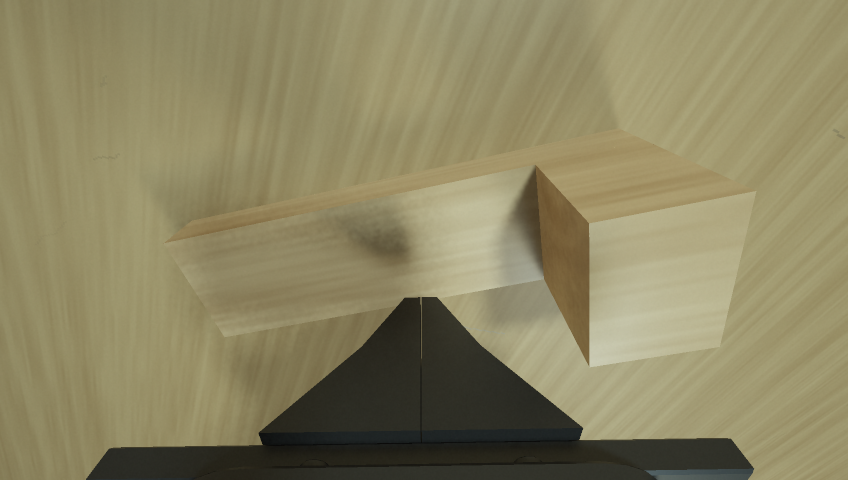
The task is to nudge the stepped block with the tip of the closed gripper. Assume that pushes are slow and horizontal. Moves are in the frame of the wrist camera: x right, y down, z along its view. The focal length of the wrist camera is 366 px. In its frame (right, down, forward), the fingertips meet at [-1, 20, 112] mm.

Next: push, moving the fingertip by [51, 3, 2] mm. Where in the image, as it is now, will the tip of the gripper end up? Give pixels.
[583, 313]

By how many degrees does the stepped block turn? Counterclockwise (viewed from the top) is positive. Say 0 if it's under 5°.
0
